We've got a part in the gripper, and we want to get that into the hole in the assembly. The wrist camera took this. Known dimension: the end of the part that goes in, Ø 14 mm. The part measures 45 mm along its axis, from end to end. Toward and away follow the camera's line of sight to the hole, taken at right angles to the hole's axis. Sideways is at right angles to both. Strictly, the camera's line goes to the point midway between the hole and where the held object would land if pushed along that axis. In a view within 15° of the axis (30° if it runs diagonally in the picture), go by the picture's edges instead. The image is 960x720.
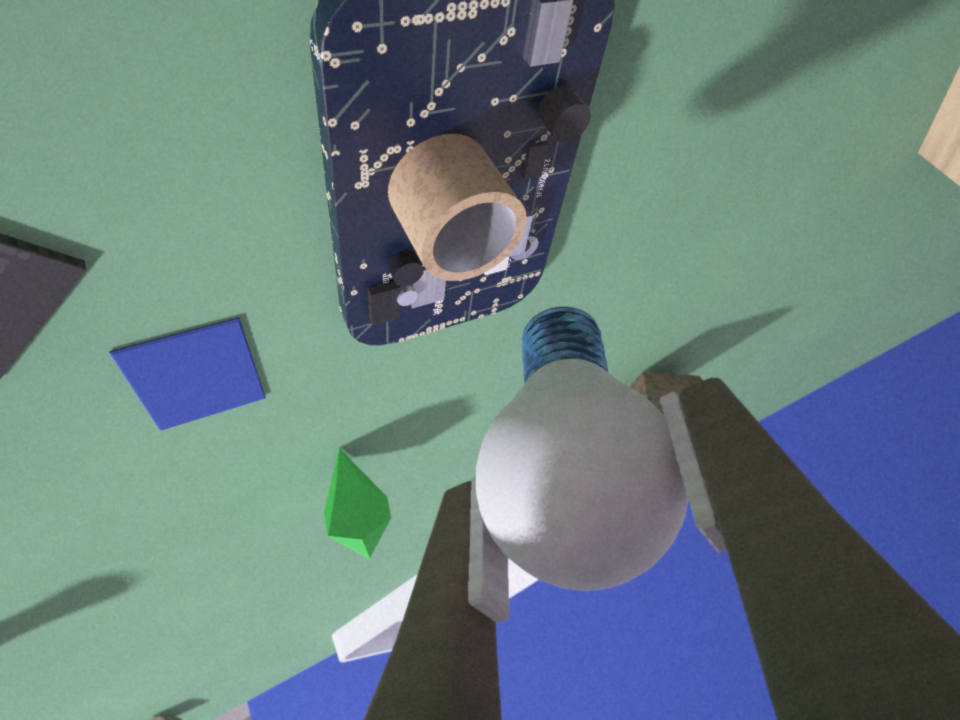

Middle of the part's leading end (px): (560, 336)
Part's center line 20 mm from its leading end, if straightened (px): (621, 429)

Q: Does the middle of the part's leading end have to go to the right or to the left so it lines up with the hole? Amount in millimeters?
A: 3.4 mm left

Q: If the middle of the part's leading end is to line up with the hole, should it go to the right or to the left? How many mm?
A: 3.4 mm left
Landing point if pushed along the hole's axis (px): (522, 277)

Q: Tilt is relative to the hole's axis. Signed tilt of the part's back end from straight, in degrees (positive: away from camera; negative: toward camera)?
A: -26°
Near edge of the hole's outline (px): (457, 213)

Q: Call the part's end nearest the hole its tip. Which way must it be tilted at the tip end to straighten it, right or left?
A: left

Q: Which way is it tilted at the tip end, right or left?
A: right
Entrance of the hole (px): (475, 239)
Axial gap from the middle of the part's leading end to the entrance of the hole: 14.7 mm

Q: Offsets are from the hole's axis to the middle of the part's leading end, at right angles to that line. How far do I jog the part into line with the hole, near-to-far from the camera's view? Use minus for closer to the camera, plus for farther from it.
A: -17.0 mm
